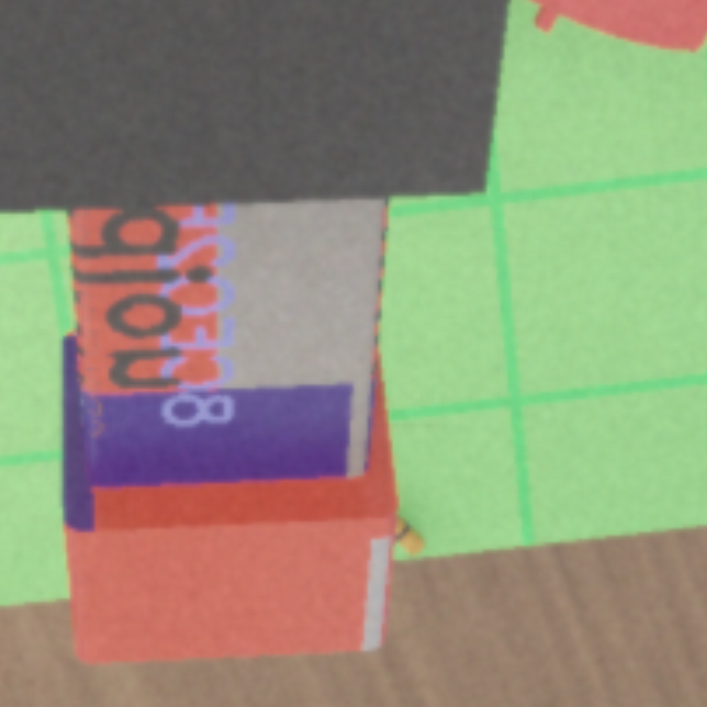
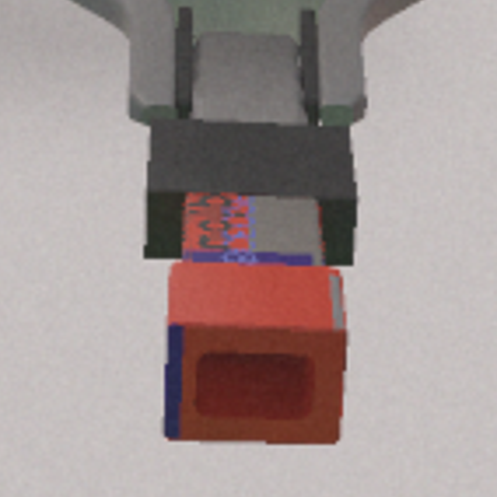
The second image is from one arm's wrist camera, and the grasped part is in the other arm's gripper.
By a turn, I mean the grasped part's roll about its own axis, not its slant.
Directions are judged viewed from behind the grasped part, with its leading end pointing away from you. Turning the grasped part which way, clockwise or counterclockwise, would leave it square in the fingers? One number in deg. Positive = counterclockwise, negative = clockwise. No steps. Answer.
-3
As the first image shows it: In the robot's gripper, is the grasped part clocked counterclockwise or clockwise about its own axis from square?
Counterclockwise
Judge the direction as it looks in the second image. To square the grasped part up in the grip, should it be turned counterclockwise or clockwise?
Counterclockwise
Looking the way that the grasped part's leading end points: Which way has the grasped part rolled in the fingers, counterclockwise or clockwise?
Counterclockwise
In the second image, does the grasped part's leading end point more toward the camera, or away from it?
Toward
